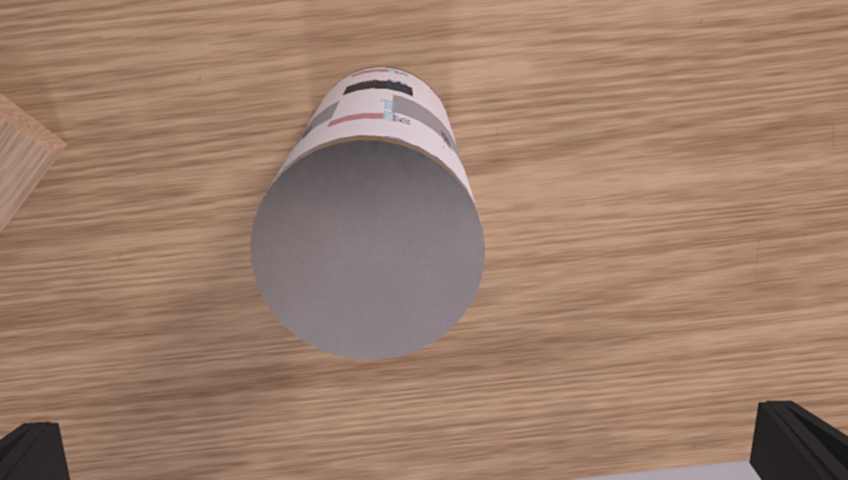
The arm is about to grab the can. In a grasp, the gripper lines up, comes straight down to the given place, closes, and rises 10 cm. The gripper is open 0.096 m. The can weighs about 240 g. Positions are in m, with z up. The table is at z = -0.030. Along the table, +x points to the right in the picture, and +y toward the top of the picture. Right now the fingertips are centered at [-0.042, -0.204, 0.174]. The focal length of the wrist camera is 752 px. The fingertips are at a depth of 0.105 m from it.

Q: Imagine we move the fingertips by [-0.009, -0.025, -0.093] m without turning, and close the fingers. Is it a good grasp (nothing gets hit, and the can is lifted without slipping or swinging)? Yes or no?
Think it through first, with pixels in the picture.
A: Open fingertips: [192, 321] and [552, 311]
Their height above the table: 0.110 m
Way in: clear.
The fingers overlap it by 0.024 m from their tips.
They meet a corner or a slope.
That's too steep for friction to hold.
Answer: No
